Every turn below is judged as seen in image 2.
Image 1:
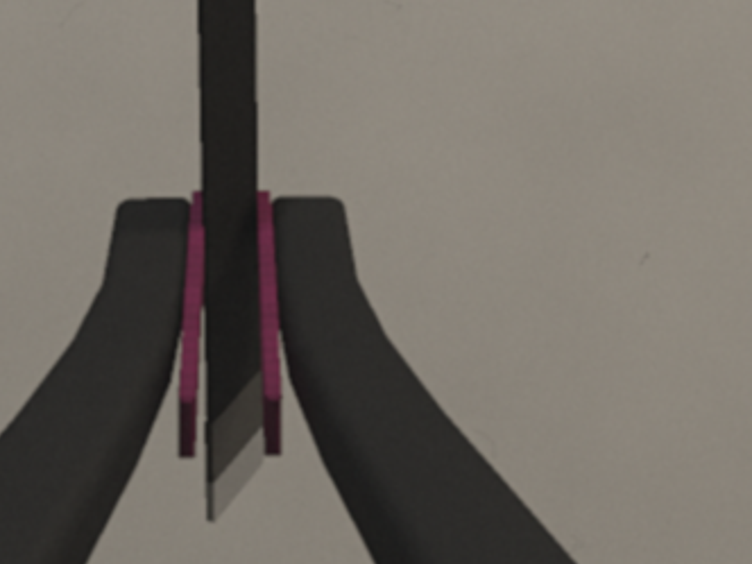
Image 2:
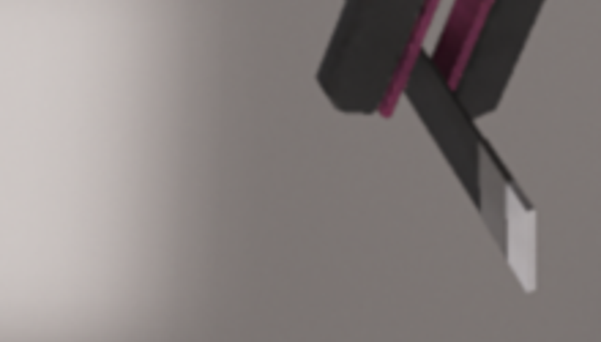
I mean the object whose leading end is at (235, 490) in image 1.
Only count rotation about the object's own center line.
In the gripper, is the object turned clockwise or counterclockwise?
counterclockwise
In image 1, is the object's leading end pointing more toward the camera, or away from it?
away
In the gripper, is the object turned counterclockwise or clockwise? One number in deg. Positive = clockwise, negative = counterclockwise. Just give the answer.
-26.6
